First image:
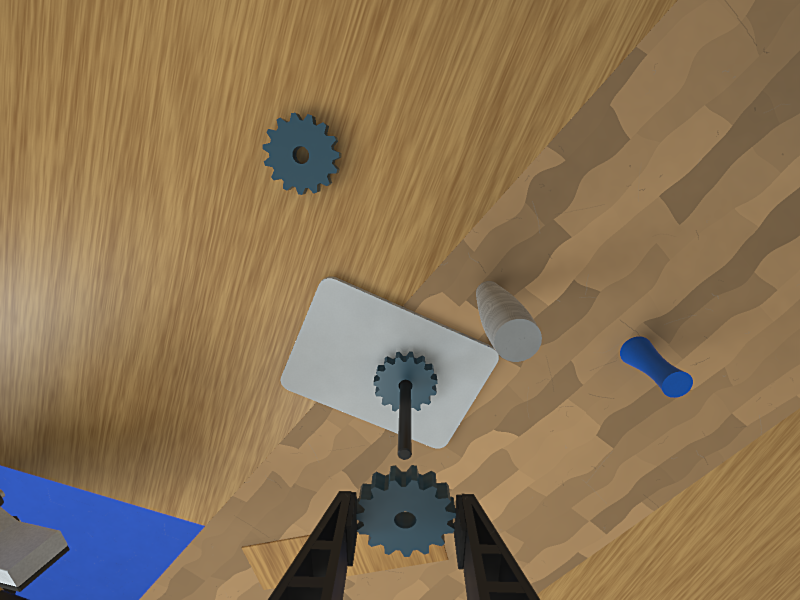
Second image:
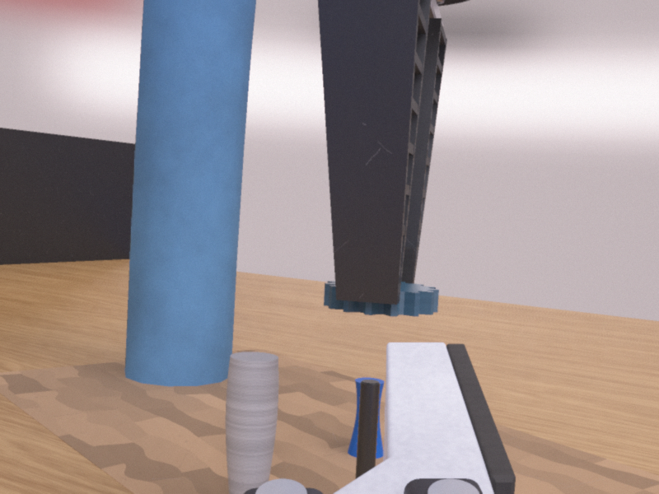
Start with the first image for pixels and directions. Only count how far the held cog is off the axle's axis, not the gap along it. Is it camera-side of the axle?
No.
